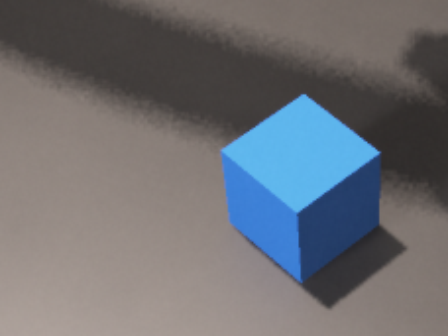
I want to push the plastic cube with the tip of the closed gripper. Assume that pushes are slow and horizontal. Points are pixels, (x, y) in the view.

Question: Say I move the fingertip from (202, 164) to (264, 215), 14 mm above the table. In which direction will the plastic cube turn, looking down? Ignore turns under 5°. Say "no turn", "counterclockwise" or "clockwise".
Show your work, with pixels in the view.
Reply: In the view, it goes mostly right.
The center of mass is at (302, 188). Projected to the push's height, it's at (303, 201).
The push's line passes below the center of mass.
Pushing right, below the center of mass, turns it counterclockwise.
Answer: counterclockwise
